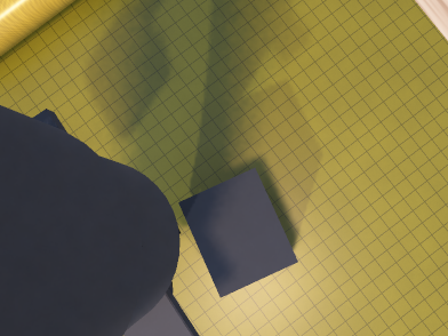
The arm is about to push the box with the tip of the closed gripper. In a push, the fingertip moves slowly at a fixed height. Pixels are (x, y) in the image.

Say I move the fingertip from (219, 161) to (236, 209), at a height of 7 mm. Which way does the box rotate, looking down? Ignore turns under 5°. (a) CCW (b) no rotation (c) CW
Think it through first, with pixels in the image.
In the image, it goes mostly down.
The center of mass is at (241, 230).
The push's line passes through the center of mass.
Pushing down, through the center of mass, slides it with almost no turn.
Answer: b
